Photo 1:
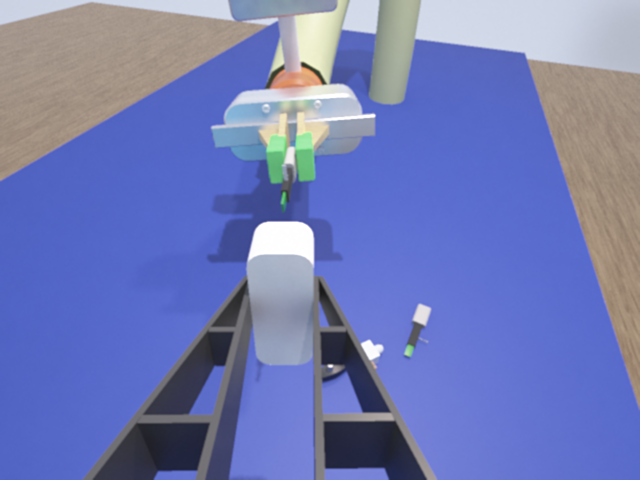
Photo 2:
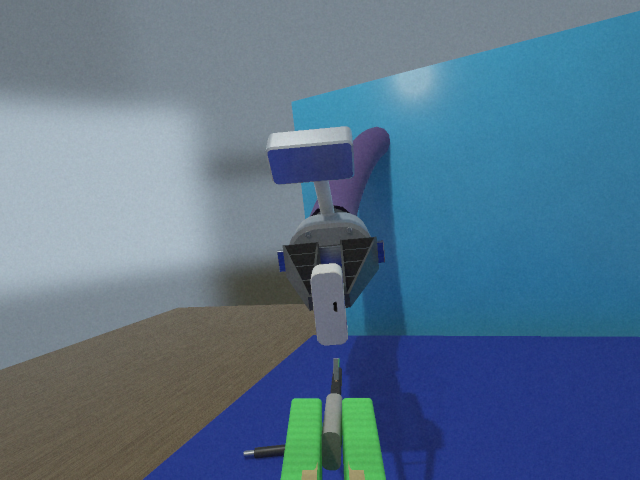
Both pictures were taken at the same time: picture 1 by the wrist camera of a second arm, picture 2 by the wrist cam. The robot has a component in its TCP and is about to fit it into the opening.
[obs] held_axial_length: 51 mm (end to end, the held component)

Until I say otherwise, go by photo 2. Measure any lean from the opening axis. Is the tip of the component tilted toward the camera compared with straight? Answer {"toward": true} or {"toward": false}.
{"toward": false}

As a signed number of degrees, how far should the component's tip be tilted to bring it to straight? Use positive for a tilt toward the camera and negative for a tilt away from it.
+5°

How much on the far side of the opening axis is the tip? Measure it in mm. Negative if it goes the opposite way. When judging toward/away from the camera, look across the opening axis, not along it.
3.1

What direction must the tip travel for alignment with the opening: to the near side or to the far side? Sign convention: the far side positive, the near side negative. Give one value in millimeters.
-3.1

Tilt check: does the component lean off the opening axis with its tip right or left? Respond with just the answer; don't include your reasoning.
Right

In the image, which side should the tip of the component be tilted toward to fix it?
Left

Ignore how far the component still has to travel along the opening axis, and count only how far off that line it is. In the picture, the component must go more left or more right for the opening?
More left

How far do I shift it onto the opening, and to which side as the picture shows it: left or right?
1.1 mm to the left
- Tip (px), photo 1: (282, 208)
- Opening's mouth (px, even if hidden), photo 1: (275, 276)
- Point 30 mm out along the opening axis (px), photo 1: (281, 227)
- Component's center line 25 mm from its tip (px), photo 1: (288, 180)
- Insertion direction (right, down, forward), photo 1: [0.02, 0.55, -0.84]
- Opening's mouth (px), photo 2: (335, 306)
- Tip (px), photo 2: (338, 363)
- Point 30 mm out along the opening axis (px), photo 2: (335, 332)
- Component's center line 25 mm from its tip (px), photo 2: (335, 398)
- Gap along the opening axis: 51.4 mm
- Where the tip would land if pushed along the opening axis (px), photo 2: (337, 312)
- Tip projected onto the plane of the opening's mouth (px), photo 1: (273, 283)
